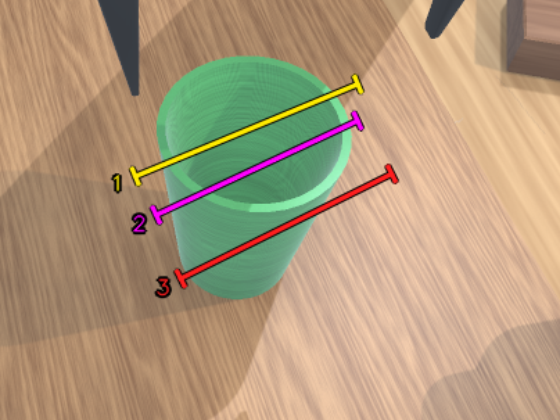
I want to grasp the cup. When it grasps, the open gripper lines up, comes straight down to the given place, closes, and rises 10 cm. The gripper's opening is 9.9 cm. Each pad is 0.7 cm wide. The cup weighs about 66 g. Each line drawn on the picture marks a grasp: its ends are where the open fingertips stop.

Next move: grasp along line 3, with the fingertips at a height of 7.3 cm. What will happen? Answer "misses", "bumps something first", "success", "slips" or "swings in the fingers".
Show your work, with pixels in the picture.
Open fingertips: (180, 278) and (391, 173)
Way in: clear.
The fingers overlap it by 2.3 cm from their tips.
They meet a corner or a slope.
That's too steep for friction to hold.
Answer: slips
